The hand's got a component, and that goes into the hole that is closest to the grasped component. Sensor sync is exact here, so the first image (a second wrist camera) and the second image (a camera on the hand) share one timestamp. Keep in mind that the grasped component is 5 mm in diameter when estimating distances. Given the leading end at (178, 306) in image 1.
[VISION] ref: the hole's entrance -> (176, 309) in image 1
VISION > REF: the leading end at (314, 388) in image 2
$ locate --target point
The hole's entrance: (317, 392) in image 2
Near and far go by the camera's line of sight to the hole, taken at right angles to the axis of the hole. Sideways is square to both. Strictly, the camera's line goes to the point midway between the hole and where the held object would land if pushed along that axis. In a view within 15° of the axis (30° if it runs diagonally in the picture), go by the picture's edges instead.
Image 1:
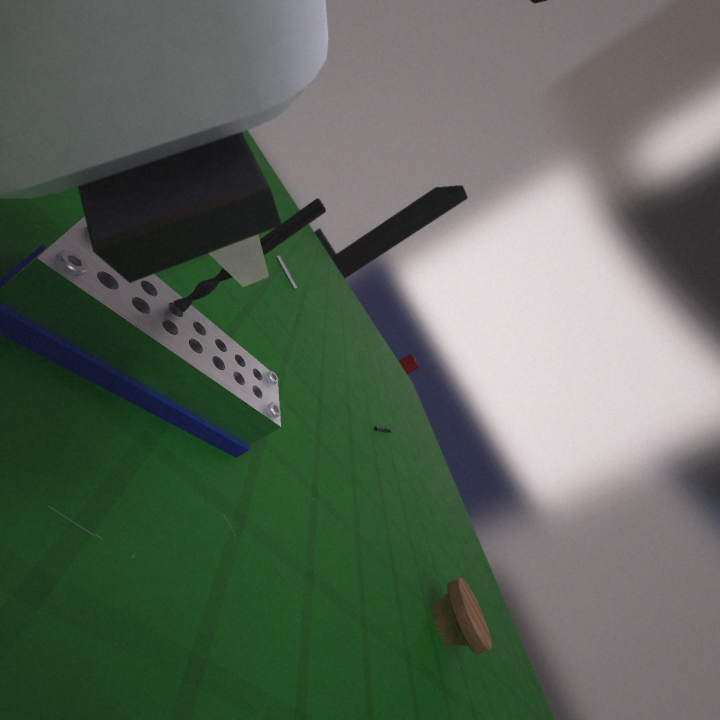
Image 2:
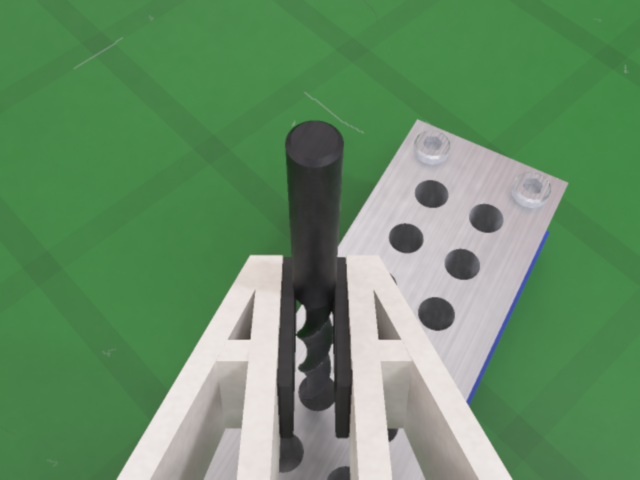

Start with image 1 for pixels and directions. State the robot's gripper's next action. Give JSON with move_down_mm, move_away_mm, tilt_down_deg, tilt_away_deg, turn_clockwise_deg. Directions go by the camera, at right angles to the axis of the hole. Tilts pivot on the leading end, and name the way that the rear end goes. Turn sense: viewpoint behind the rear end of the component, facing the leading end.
{"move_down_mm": 0.3, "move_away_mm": -0.5, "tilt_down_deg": 0, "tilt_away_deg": 0, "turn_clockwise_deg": 0}
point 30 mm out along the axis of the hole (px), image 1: (240, 263)
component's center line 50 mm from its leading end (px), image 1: (289, 227)
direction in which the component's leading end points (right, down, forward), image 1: [-0.84, 0.50, 0.18]
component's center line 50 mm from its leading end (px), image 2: (314, 223)
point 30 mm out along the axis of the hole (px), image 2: (318, 314)
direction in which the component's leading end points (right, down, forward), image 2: [0.00, 0.49, 0.87]
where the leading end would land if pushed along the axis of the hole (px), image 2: (314, 391)
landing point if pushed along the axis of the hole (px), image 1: (176, 308)
